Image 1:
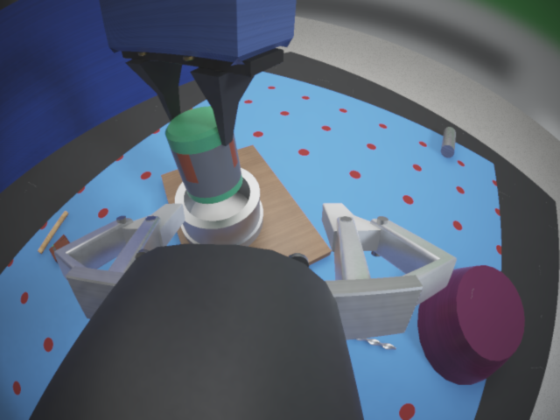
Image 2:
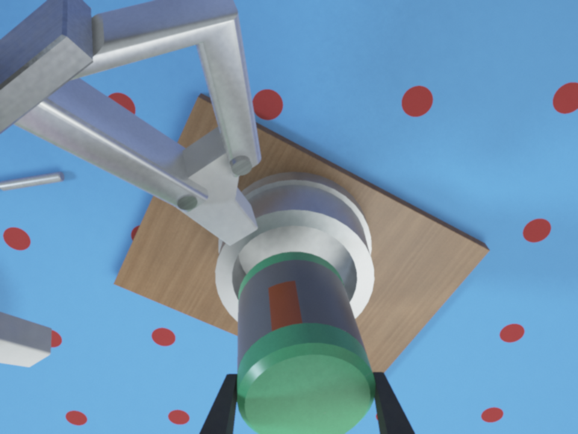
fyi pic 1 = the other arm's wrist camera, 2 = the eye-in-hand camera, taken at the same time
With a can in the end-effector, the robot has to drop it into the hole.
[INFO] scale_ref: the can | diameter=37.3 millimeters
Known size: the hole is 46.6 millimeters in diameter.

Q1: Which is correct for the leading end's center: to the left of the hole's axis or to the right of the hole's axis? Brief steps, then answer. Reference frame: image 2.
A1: Leading end at [291, 294], hole at [294, 280]
Gap along the axis ≈ 9.2 mm
Pushed straight in, it lands at [291, 279]
Its miss has a component of 3.0 px to the left
Scale that way ≈ 2.69 px/mm
Offset = 3.0 / 2.69 = 1.1 mm
=> Left
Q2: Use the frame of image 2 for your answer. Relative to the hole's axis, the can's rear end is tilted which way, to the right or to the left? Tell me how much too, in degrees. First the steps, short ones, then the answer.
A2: Leading end at [291, 294]
30 mm back along its center line: [300, 353]
If it were straight, that would be at [290, 354]
The difference has a component of 10.3 px to the right
At about 3.36 px/mm, that's 10.3 / 3.36 = 3.1 mm
Its rear end leans asin(3.1 / 30) = 6° that way, so its leading end points to the left
=> Right, 6°
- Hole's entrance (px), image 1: [216, 193]
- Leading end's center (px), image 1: [215, 185]
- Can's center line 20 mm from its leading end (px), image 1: [207, 160]
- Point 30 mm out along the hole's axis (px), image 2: [294, 335]
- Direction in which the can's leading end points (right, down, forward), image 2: [-0.09, -0.45, 0.89]
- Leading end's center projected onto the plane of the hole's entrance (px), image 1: [217, 194]
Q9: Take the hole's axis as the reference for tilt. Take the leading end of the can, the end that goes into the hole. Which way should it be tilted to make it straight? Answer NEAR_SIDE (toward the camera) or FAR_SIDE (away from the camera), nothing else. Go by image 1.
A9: FAR_SIDE
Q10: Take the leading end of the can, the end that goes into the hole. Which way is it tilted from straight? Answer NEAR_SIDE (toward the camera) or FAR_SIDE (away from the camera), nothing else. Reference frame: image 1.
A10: NEAR_SIDE
